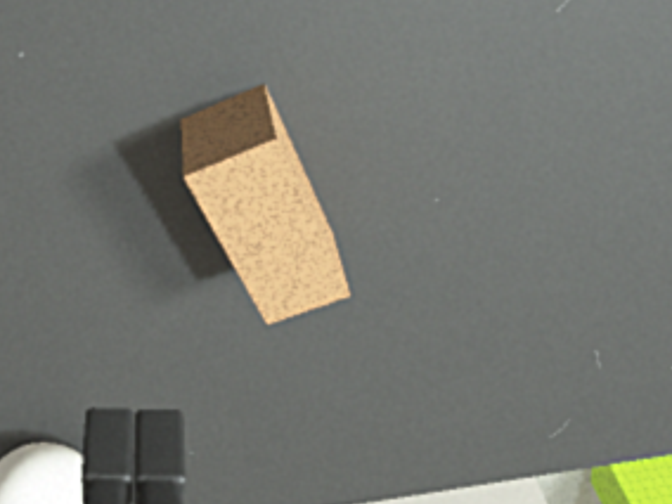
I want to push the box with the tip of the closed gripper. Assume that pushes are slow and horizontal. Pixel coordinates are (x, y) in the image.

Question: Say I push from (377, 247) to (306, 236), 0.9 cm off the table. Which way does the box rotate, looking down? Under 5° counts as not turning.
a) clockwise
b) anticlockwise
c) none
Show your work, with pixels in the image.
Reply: In the image, it goes mostly left.
The center of mass is at (265, 207). Projected to the push's height, it's at (262, 191).
The push's line passes below the center of mass.
Pushing left, below the center of mass, turns it clockwise.
Answer: a
